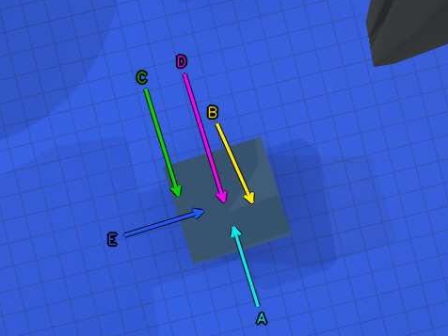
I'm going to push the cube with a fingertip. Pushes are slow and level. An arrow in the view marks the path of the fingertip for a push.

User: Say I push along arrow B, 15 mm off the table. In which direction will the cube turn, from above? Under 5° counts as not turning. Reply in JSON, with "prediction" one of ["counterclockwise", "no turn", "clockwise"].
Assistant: {"prediction": "clockwise"}
